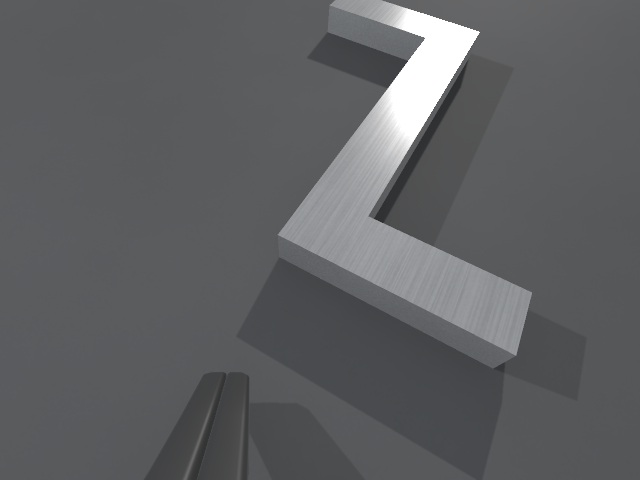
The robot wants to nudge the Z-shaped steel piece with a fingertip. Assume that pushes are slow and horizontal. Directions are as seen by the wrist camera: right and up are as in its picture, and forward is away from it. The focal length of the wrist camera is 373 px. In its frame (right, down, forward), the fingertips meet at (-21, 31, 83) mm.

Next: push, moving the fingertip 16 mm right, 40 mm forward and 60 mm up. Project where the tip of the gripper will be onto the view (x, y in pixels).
(305, 152)

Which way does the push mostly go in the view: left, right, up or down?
up

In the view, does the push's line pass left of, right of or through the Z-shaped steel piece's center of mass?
Left of it

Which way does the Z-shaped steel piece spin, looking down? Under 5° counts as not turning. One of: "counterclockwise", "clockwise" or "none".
clockwise
